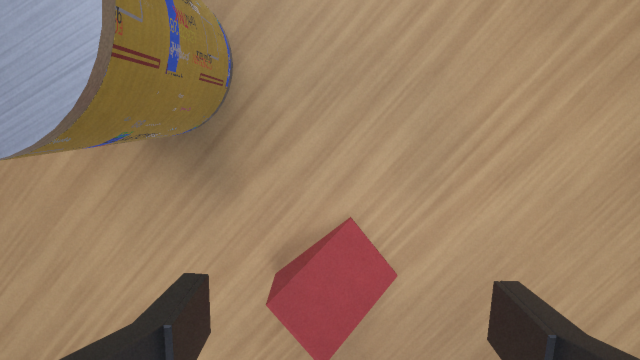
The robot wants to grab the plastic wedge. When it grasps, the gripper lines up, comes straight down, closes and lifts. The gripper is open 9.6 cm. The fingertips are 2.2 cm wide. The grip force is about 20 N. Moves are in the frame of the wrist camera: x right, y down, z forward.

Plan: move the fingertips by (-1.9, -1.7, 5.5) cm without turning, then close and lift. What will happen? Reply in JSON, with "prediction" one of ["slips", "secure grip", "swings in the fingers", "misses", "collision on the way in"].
{"prediction": "misses"}

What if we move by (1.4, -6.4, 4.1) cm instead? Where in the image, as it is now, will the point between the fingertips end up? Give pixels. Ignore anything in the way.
(373, 134)

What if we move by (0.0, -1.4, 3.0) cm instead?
(343, 248)

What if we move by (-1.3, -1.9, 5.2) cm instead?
(313, 229)
